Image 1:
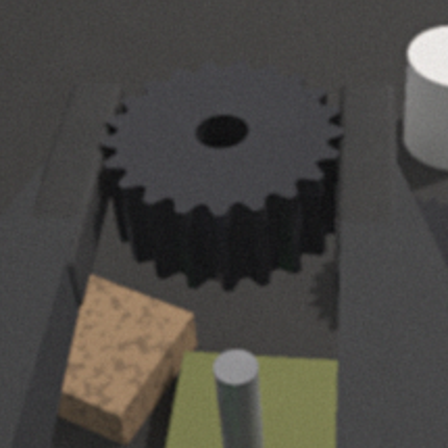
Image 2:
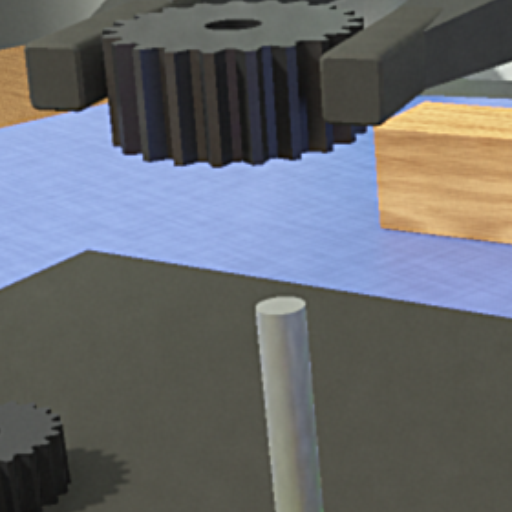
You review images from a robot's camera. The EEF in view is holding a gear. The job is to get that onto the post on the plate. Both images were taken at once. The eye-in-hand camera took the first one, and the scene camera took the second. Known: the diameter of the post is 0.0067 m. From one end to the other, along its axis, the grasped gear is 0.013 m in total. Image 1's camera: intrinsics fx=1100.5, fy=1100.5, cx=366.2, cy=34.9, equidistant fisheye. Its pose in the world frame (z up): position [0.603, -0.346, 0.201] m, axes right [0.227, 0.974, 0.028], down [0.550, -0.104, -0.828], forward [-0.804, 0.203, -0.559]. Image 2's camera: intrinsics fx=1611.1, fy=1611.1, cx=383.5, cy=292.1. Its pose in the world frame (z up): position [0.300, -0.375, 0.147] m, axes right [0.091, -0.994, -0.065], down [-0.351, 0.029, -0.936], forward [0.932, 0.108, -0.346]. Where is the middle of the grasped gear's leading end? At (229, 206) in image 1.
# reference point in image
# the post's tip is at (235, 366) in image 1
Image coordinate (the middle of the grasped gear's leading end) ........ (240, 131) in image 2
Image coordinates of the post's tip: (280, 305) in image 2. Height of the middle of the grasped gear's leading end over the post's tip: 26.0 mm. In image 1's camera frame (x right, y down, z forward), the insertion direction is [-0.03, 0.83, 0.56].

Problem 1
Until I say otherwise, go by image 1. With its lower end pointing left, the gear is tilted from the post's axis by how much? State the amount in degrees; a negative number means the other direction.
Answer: -1.6

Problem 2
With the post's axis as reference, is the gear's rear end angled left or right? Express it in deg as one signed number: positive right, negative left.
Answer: -1.6

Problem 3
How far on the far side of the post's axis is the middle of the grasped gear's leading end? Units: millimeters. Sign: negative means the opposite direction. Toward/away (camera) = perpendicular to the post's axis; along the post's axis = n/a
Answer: +7.3

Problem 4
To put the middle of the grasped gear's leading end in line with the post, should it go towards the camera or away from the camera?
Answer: Towards
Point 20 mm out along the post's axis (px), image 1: (227, 275)
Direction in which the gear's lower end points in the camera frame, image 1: [0.00, 0.83, 0.56]
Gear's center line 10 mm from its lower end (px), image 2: (235, 52)
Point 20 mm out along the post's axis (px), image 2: (267, 161)
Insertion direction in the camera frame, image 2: [0.06, 0.94, 0.35]
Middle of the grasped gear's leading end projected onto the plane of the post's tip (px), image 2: (259, 325)
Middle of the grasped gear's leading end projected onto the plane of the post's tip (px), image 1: (239, 329)
